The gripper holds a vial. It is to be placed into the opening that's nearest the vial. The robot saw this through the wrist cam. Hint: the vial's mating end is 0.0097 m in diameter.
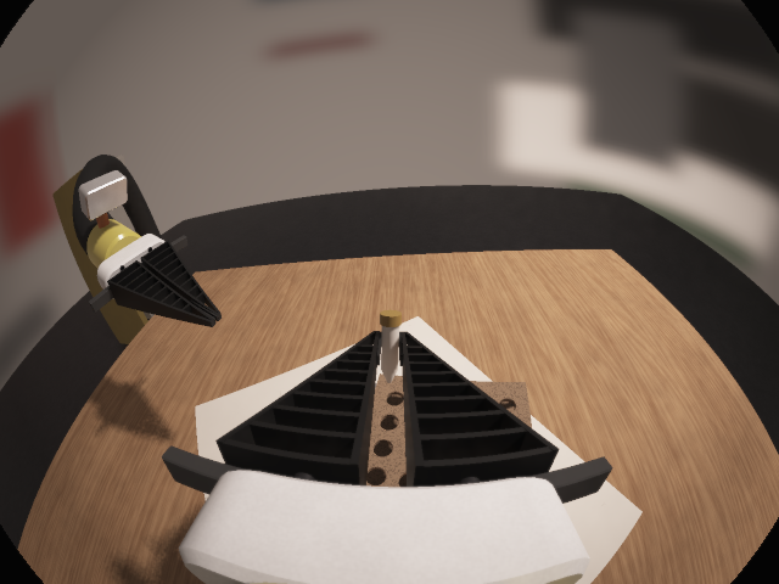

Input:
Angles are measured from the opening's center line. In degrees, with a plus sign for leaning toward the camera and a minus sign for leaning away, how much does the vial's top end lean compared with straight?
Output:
-19°
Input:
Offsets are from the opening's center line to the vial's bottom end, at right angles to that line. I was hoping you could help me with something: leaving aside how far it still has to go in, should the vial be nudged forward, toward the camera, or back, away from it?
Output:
back
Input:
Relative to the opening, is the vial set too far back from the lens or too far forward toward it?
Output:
Too far forward toward the lens, 4.7 mm.
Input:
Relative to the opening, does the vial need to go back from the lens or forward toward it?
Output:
Back from the lens, 4.7 mm.
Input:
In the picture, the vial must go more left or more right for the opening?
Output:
More right
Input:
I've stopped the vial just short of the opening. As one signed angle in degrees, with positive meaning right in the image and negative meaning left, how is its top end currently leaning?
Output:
7°
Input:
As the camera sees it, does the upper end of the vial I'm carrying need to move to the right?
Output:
No
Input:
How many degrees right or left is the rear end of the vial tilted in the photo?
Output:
7° right.
